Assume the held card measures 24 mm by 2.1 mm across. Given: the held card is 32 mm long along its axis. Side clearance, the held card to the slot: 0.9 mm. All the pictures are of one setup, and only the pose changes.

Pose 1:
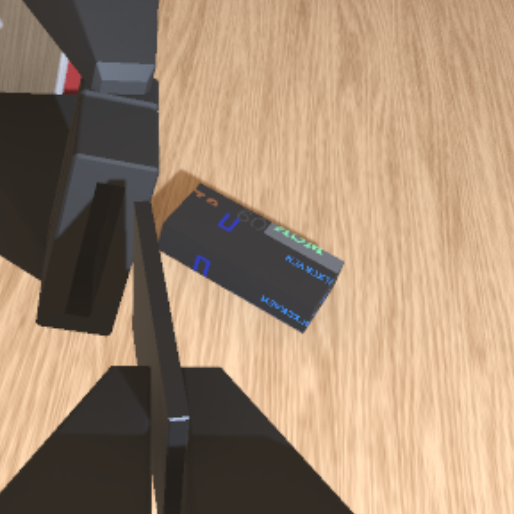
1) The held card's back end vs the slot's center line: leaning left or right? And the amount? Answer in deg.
right, 7.1 deg
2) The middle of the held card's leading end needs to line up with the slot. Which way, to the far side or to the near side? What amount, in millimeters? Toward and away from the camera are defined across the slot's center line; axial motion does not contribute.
far side, 5.0 mm
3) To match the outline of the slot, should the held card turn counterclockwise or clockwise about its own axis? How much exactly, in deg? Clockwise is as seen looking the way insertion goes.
clockwise, 11.8 deg
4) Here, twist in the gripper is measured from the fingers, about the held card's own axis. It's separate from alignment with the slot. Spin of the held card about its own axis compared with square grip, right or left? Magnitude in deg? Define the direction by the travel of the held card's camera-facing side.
right, 0.1 deg

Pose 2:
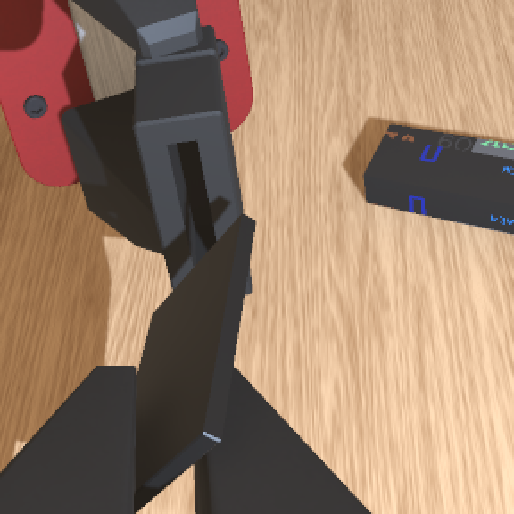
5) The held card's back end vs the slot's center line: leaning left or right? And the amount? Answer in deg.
left, 11.2 deg
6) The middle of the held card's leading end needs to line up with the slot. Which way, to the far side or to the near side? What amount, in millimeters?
near side, 2.2 mm
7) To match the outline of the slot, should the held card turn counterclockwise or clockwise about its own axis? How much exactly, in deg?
counterclockwise, 38.6 deg
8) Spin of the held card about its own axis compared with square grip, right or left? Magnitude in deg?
right, 26.8 deg
